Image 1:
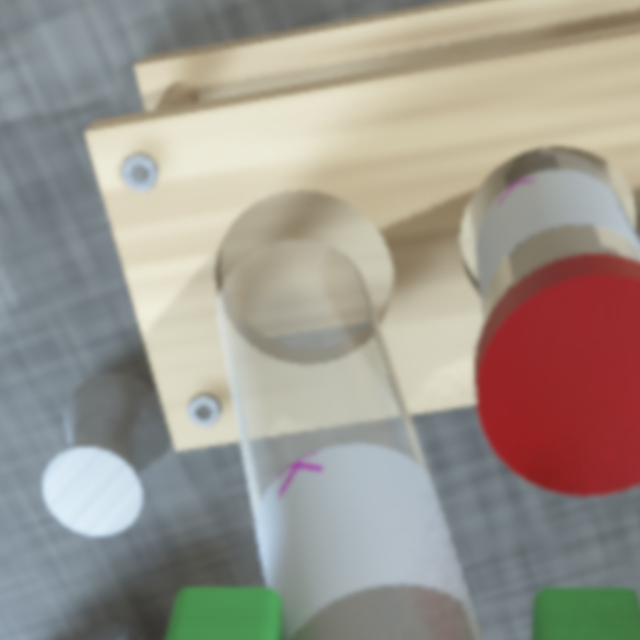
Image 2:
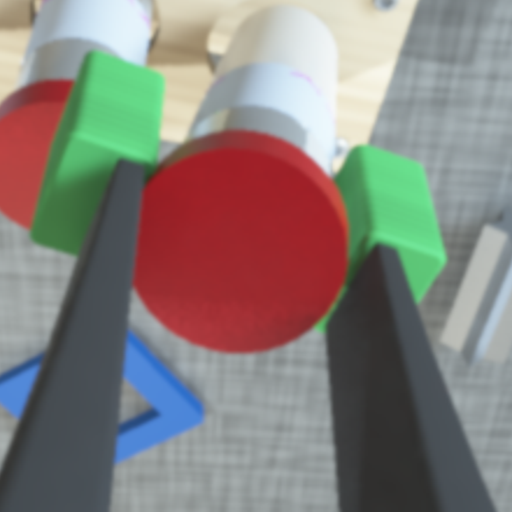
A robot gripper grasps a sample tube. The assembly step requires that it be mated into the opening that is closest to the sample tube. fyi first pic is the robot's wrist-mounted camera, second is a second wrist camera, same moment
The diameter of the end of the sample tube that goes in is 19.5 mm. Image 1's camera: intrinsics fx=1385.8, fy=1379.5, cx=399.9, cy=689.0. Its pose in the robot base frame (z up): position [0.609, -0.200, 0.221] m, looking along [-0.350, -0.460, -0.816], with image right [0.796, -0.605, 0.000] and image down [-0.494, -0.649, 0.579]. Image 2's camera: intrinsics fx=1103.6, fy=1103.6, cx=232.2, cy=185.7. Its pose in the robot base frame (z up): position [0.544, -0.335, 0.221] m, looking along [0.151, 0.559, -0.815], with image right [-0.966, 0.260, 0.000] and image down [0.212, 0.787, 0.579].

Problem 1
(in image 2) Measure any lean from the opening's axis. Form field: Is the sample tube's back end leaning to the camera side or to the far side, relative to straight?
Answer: The back end leans 16° to the camera side.
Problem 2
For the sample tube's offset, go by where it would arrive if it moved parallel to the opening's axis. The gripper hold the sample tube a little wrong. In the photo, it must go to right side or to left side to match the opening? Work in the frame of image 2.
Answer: Left side
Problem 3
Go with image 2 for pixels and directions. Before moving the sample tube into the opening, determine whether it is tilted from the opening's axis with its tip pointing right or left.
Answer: right
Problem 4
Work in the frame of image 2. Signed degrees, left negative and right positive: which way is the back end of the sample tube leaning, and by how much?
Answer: -4°
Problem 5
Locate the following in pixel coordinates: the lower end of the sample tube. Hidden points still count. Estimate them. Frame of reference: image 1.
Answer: (293, 305)
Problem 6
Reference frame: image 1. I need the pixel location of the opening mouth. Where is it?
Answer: (304, 280)
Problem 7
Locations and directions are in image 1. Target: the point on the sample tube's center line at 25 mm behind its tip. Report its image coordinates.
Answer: (322, 421)
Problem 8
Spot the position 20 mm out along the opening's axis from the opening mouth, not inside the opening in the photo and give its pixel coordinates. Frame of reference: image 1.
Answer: (294, 337)
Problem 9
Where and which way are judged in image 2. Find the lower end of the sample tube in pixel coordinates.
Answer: (281, 58)
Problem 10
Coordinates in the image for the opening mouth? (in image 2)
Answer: (270, 53)
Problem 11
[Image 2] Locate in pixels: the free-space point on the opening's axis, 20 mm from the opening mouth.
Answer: (273, 111)
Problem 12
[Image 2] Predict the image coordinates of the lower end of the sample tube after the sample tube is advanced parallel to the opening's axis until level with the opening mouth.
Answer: (281, 47)
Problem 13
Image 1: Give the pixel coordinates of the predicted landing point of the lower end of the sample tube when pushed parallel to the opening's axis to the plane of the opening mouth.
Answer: (295, 294)
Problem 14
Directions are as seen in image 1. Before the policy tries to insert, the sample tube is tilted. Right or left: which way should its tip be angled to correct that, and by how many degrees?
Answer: Right, 13 degrees
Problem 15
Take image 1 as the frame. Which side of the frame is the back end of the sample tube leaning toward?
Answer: Right
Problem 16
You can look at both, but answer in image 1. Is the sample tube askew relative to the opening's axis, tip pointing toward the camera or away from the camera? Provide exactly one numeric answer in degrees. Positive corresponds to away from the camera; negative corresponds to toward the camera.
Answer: -9
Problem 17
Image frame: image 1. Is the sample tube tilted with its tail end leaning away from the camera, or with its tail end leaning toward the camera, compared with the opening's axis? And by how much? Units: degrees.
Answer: away, 9 degrees
